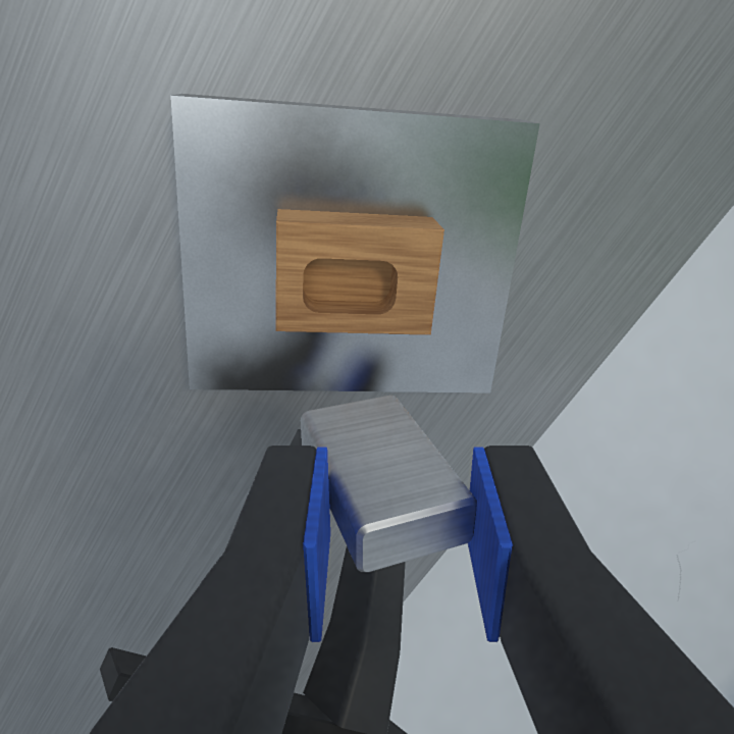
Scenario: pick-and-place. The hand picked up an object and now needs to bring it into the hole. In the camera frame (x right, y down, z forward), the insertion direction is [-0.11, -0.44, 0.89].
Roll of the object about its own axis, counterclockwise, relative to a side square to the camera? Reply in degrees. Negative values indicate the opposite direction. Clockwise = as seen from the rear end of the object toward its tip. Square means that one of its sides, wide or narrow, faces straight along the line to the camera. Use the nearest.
-25.0
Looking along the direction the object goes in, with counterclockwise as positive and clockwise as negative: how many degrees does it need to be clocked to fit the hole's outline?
-4.5°
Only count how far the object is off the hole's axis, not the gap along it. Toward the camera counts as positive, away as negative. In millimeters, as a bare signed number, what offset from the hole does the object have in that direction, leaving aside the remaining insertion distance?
-8.0
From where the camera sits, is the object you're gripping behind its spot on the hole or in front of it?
Behind
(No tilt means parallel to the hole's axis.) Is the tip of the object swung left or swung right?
It's swung left.
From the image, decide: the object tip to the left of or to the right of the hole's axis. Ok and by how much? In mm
6.8 mm left
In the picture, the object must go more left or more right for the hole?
More right
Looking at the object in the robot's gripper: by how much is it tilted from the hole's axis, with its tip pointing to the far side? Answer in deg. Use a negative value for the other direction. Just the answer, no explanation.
-4.6
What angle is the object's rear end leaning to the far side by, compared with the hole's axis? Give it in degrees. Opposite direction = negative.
4.6
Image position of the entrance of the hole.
(350, 287)
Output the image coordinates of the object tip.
(349, 421)
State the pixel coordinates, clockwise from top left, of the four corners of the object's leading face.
(303, 412), (392, 395), (391, 428), (305, 447)
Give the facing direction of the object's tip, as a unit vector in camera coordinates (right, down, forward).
[-0.35, -0.45, 0.82]
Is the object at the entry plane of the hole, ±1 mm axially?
No
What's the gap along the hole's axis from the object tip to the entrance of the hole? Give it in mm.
59.9 mm
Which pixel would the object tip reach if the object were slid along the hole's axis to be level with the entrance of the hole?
(333, 316)
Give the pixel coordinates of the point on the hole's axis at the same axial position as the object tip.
(374, 381)
